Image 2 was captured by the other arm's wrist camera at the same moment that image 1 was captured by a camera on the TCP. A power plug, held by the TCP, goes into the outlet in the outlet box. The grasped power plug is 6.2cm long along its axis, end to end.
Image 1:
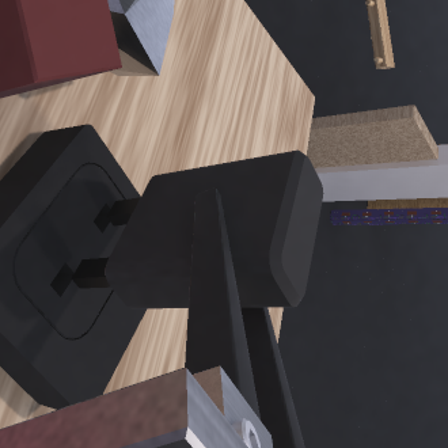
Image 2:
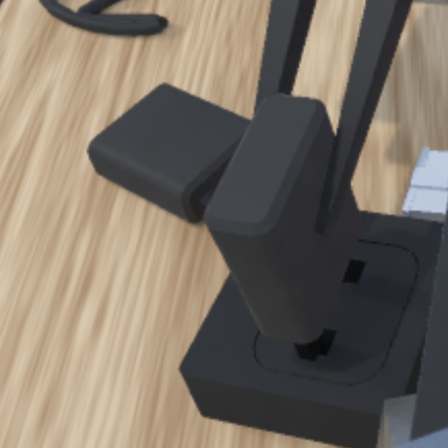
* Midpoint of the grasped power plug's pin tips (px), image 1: [97, 242]
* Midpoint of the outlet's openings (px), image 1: [84, 247]
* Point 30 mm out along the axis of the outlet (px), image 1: [168, 249]
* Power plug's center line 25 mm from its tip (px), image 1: [169, 235]
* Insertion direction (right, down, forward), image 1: [-0.77, 0.14, 0.62]
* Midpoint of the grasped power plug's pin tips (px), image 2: [327, 309]
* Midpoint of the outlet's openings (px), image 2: [338, 305]
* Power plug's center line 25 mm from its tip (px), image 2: [305, 254]
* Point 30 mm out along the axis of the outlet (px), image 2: [315, 226]
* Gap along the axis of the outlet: 0.002 m
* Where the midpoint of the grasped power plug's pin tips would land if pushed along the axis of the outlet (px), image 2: [329, 314]
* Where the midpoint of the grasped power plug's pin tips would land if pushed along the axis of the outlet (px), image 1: [92, 242]
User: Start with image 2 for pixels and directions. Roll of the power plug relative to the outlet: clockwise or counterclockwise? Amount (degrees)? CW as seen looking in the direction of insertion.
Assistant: 0°
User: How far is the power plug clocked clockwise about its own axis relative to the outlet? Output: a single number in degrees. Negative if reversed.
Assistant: 0
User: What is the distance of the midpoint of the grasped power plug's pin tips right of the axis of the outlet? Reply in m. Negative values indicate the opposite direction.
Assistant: -0.003
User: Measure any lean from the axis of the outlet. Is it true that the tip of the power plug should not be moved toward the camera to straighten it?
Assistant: No
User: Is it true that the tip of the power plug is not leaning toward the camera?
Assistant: Yes
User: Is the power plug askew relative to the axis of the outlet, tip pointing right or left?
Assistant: Right
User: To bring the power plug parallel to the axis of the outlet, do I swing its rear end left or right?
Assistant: Right
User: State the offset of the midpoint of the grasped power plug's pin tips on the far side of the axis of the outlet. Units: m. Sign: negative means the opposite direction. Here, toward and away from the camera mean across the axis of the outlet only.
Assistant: -0.002
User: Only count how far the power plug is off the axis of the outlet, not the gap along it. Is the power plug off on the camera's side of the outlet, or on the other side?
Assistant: the camera's side
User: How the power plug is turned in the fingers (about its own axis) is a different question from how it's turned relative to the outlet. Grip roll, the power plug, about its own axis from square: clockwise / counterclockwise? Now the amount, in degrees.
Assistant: 0°
